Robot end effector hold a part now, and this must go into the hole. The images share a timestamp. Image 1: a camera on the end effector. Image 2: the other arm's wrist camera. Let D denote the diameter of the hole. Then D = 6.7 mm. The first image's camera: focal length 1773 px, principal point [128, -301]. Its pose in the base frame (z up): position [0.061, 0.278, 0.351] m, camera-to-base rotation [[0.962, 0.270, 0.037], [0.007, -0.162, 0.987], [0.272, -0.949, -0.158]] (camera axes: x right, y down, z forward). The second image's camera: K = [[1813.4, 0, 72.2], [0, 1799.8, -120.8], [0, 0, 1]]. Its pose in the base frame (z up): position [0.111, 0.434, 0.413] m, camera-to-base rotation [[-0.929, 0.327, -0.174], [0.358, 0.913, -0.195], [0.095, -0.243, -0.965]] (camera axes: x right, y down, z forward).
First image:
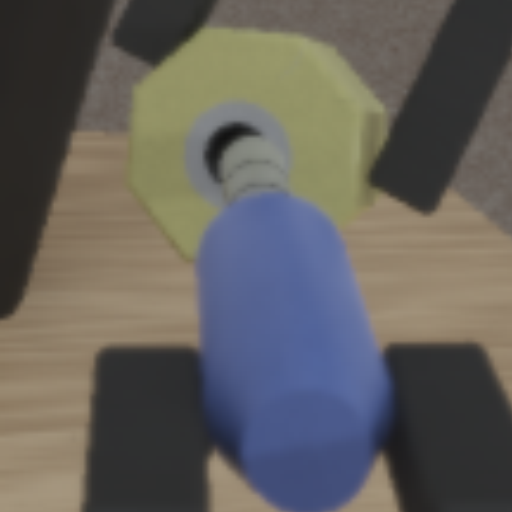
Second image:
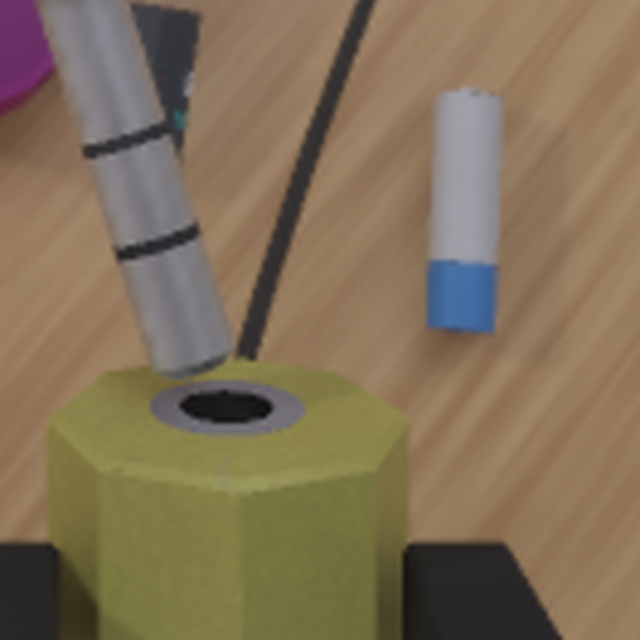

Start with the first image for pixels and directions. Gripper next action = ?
Tilt the part's rear end 11° left and 14° up in the image, pivoting on its tip. Shift the part 1.9 mm left and 0.8 mm up in the image. Then guide it straight in.

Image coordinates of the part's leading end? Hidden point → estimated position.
[252, 165]

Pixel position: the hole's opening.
[237, 156]

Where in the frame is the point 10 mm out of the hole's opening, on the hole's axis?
[220, 158]

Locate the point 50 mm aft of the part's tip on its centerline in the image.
[290, 364]

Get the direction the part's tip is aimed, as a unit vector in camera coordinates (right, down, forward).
[0.02, -0.02, 1.00]

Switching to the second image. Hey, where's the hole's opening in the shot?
[226, 407]

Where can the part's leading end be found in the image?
[197, 368]

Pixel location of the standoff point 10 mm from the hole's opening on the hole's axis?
[226, 269]

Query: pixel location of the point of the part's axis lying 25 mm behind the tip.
[91, 32]

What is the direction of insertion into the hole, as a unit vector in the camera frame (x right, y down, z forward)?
[0.01, 1.00, 0.06]

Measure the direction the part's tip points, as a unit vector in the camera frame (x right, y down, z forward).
[0.30, 0.95, -0.07]

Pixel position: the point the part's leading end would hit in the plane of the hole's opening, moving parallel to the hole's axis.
[197, 408]

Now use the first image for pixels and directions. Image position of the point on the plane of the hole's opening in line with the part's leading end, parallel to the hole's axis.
[256, 164]

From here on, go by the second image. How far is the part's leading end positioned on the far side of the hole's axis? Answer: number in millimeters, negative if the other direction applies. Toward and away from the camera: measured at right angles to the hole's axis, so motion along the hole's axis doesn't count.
-0.3
